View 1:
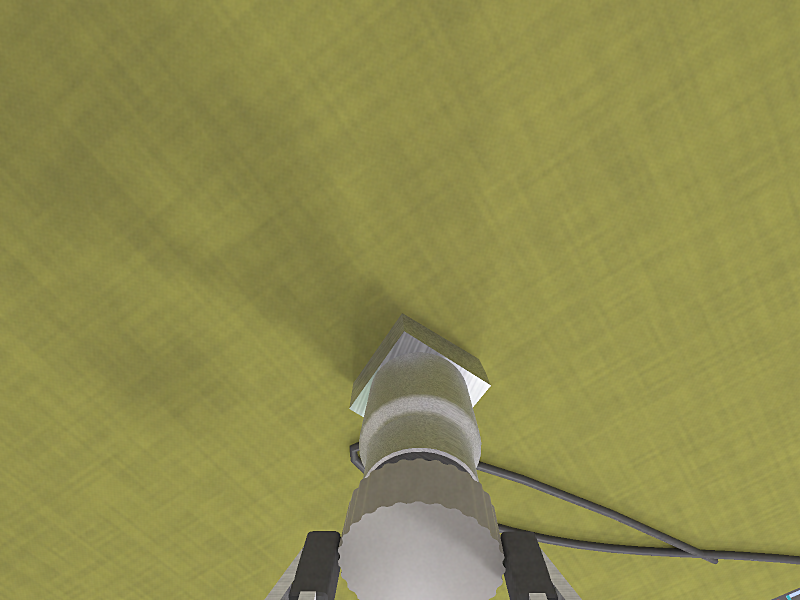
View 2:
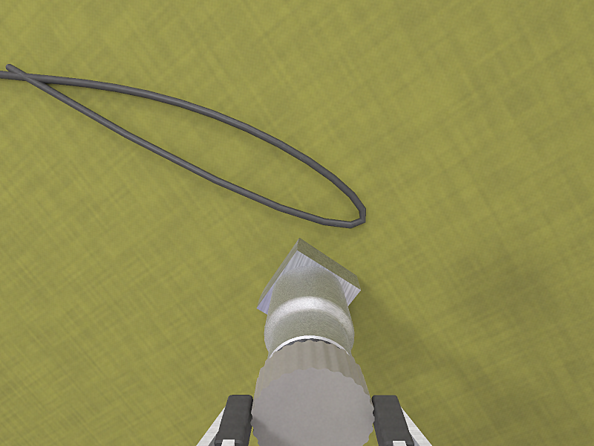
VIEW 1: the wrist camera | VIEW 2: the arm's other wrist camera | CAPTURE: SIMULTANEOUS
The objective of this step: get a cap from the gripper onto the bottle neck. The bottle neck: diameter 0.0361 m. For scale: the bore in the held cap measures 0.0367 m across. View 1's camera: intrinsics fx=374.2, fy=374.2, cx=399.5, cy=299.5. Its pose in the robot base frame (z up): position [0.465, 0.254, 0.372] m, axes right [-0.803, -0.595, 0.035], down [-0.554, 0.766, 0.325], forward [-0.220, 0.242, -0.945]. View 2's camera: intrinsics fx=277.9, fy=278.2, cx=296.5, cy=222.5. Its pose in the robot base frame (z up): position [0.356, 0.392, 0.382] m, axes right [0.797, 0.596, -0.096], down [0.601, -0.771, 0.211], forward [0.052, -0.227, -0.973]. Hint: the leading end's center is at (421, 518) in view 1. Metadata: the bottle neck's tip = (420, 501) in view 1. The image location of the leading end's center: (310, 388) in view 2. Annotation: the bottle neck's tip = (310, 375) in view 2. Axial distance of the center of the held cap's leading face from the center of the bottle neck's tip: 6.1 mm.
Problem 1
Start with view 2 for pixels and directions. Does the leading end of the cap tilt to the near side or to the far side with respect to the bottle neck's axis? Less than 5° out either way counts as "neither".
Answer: neither
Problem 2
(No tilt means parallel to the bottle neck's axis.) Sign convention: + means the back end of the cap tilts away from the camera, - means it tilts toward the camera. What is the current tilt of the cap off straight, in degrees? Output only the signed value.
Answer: -2.3
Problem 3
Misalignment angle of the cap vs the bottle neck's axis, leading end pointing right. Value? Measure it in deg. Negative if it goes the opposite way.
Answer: -1.8
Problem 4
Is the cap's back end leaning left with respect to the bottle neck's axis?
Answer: no
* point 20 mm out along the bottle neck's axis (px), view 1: (421, 565)
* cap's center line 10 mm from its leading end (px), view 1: (420, 552)
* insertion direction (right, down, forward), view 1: [0.04, -0.28, 0.96]
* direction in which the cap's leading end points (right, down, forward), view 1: [0.07, -0.32, 0.95]
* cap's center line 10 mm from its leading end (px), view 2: (312, 411)
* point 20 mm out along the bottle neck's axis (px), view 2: (311, 422)
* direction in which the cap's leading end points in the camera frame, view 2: [-0.01, -0.22, 0.98]
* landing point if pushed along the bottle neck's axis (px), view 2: (310, 375)
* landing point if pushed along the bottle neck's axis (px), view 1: (420, 500)
